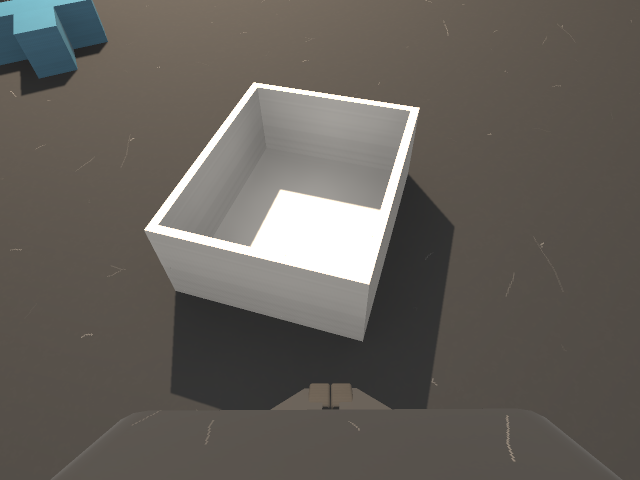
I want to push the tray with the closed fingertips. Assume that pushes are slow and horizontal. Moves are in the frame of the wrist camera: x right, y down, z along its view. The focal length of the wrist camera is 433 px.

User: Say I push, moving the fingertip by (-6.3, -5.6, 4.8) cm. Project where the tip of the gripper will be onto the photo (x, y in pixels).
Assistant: (193, 241)

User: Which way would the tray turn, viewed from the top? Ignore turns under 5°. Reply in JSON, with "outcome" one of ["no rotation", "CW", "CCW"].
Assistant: {"outcome": "CW"}
